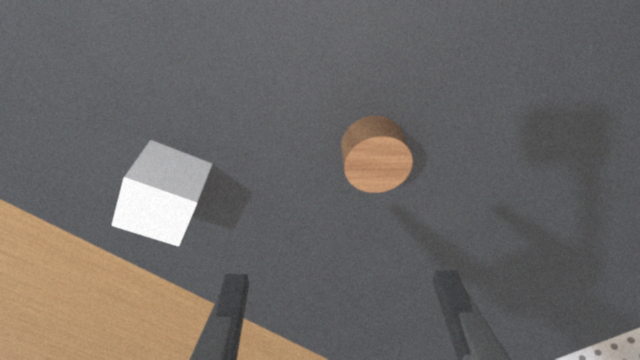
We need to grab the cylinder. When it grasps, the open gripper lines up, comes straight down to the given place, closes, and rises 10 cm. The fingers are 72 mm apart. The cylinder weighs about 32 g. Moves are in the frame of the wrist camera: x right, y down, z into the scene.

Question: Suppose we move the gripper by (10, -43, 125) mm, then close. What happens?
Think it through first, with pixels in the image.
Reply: Open fingertips: (295, 174) and (393, 172)
Their height above the table: 21 mm
Way in: a finger hits the cylinder at (395, 182).
Answer: A finger hits the cylinder on the way in.

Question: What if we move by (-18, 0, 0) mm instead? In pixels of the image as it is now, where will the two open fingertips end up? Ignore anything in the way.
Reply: (203, 279) and (388, 276)

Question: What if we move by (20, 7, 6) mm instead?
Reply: (301, 291) and (477, 288)
